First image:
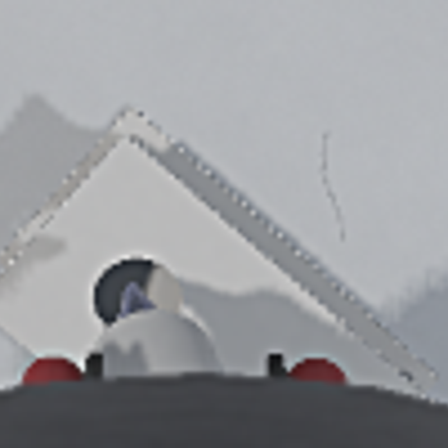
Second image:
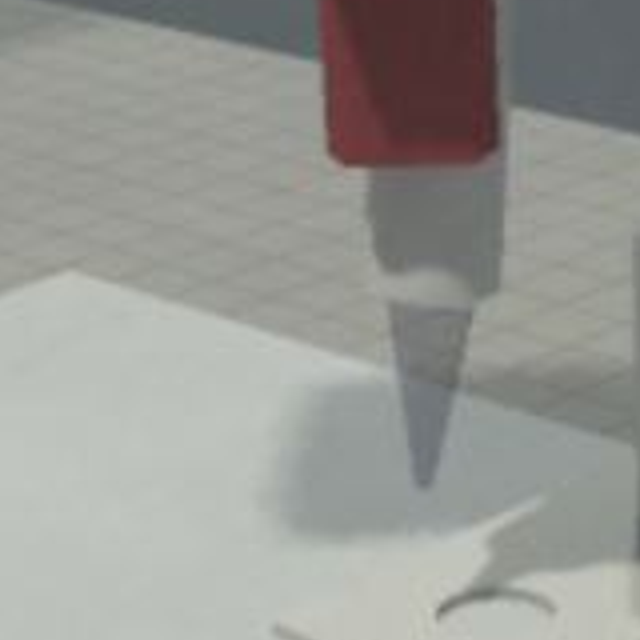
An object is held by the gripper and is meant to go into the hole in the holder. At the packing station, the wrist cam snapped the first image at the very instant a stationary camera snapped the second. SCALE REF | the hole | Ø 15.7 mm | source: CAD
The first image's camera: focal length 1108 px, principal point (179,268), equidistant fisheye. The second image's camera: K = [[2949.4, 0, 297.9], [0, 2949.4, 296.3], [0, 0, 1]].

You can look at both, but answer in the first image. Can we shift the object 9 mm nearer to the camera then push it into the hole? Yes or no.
No. That move goes the wrong way. Tilt the object's tail end 9° to the left and 3° nearer to the camera, pivoting on its tip. Move the object 9 mm further from the camera. Then slide it straight in.
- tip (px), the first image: (132,289)
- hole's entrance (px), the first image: (137,301)
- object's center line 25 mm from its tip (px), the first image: (151,364)
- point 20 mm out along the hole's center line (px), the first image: (133,345)
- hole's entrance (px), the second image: (495,613)
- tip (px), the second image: (423,486)
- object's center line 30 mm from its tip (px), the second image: (432,257)
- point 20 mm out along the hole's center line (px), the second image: (490,471)
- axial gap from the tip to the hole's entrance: 18 mm
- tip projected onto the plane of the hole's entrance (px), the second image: (429,613)
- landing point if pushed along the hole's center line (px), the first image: (136,253)
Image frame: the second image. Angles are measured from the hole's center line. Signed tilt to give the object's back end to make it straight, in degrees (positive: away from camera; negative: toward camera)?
-8°
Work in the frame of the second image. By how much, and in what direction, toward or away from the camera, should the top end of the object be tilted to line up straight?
8° toward the camera
